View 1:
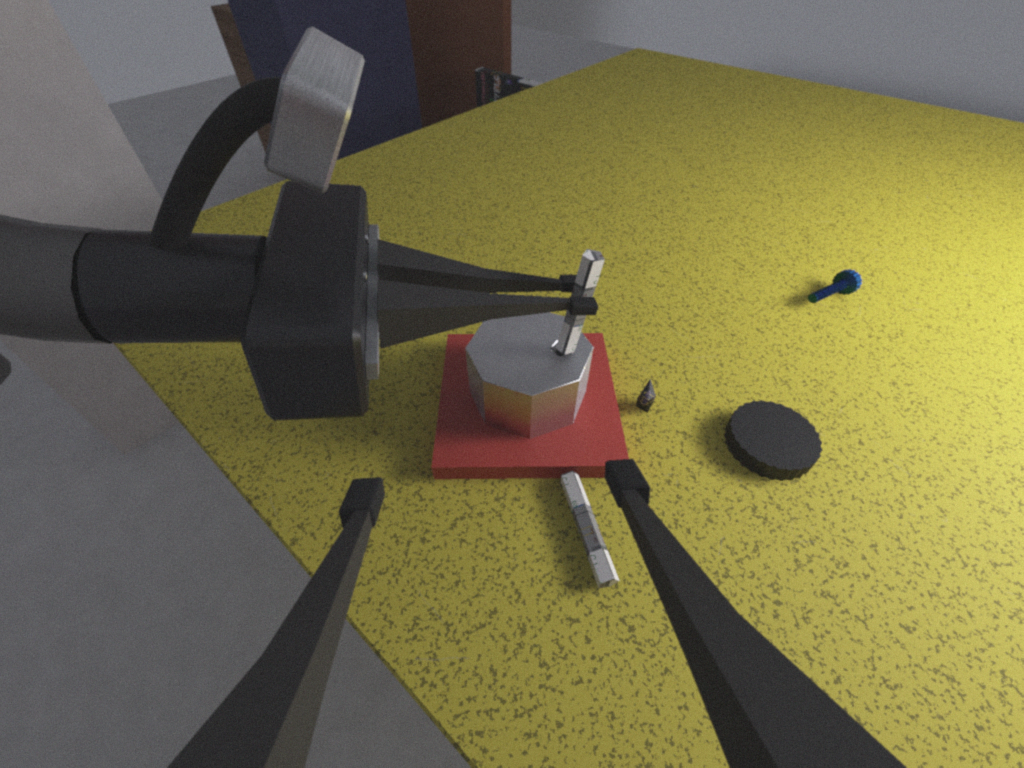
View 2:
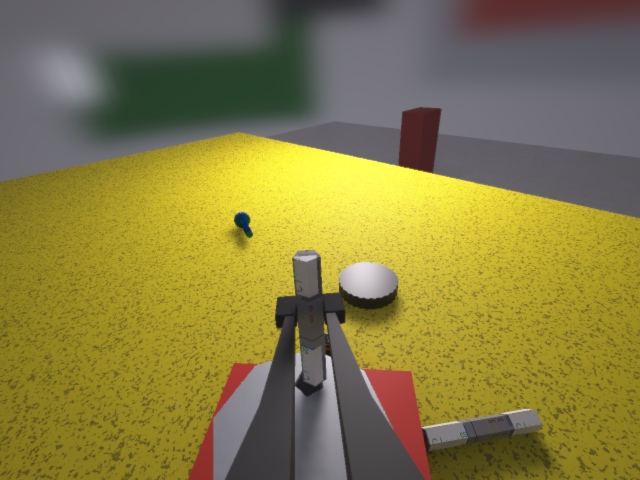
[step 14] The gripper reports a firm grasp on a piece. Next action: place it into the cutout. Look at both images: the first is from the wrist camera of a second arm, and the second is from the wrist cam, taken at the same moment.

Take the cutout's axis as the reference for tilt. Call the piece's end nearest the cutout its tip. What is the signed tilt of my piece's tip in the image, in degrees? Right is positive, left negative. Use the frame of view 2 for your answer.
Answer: -1.7°

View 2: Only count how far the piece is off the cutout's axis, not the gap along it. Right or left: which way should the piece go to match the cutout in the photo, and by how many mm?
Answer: Left, 3 mm

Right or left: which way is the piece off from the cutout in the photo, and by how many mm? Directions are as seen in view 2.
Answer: Right, 3 mm

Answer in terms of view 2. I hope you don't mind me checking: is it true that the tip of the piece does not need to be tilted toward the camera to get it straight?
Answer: Yes

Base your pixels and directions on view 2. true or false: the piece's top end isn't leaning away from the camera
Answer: false

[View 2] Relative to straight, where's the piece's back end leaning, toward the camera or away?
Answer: It's leaning away from the camera.

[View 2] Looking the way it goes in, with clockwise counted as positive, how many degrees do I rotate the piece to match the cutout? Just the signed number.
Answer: +9.9
